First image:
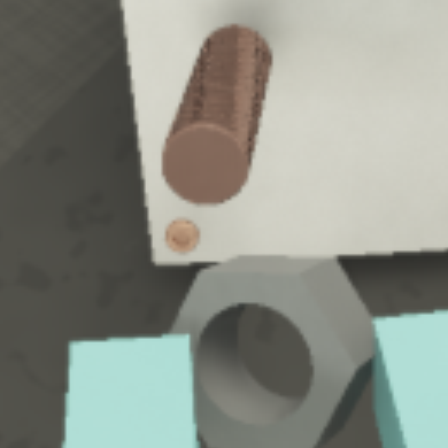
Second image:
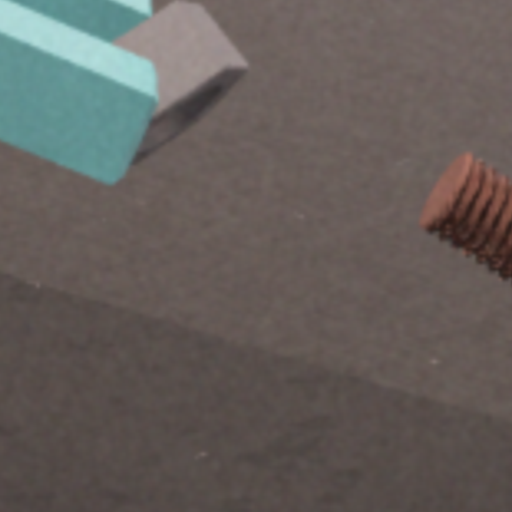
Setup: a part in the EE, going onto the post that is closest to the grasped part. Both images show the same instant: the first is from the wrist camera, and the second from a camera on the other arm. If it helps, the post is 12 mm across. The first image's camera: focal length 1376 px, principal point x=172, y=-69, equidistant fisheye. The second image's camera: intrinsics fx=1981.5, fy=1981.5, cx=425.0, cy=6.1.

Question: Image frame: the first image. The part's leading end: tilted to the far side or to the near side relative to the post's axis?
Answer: far side

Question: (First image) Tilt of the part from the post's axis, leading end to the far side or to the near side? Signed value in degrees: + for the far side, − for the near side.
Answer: 11

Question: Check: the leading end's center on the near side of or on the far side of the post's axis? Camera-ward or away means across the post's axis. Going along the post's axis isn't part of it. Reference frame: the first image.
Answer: far side

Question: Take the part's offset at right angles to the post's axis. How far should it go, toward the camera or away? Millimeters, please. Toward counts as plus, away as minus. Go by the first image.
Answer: +3.7 mm

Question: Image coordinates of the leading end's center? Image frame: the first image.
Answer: x=291, y=341

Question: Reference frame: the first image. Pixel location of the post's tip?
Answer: x=204, y=166

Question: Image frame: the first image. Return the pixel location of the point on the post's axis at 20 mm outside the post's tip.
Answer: x=185, y=231

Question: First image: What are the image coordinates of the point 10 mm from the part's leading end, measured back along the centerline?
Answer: x=254, y=364

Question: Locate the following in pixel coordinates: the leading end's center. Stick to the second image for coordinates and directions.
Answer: x=180, y=118

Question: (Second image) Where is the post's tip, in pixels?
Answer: x=443, y=189

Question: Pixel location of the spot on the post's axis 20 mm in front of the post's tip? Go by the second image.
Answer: x=313, y=107

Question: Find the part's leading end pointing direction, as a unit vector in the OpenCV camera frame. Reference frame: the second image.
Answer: [0.62, 0.77, -0.14]

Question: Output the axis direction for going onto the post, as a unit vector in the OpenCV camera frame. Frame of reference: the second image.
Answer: [0.83, 0.54, 0.15]

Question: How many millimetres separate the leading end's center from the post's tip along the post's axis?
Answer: 34.4 mm

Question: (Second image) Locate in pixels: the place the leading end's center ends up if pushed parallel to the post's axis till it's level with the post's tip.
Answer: x=416, y=265

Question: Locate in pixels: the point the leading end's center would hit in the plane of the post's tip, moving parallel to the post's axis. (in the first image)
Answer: x=305, y=211
